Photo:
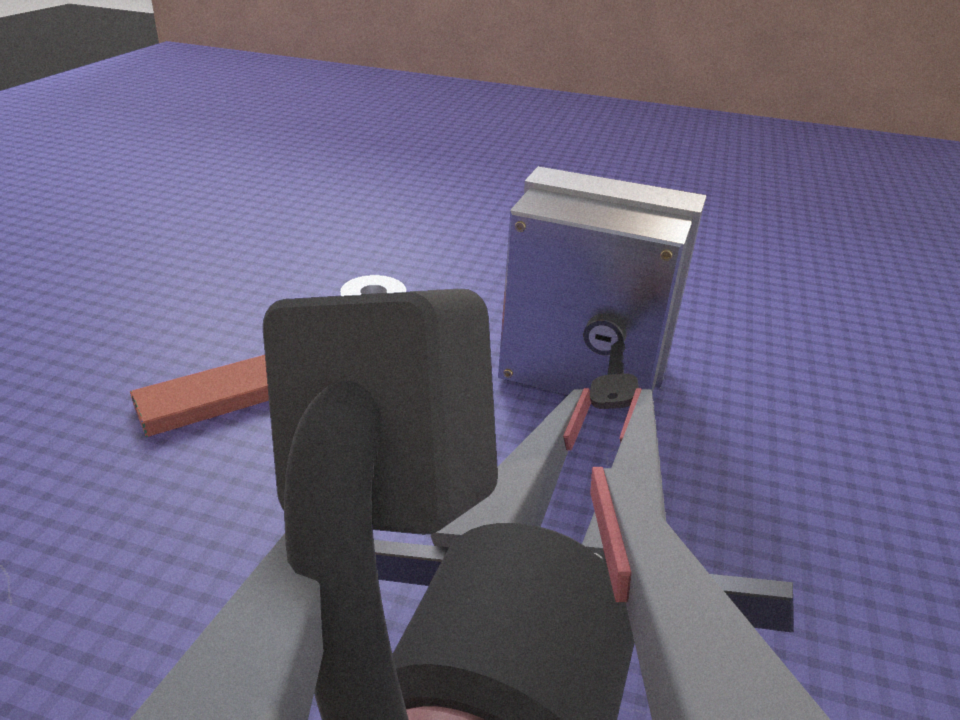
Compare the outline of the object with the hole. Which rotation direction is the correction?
Clockwise
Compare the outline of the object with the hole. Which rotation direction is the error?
Counterclockwise
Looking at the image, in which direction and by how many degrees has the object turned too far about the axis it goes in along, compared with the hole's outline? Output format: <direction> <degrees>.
counterclockwise 17
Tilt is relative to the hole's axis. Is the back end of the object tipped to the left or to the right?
right
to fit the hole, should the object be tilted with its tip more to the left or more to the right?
right
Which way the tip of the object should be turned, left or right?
It should be turned to the right.
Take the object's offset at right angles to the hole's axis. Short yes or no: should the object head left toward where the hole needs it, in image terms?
Yes
